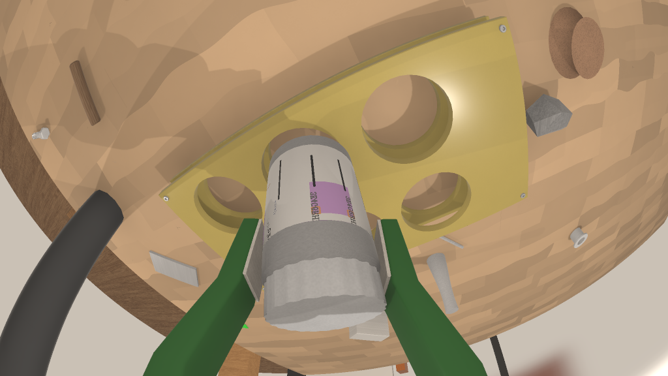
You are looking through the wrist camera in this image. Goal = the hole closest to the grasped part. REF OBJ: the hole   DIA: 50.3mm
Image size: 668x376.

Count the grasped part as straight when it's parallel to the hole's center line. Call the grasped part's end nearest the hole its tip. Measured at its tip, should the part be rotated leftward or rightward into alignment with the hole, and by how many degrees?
Rightward, 9°
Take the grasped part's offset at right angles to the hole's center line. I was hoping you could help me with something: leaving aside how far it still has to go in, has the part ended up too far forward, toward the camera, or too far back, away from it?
forward
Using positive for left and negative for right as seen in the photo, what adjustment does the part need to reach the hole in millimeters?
+3 mm
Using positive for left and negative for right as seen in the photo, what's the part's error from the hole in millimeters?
-3 mm
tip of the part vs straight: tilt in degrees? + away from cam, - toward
-7°
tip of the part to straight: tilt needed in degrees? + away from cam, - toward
+7°
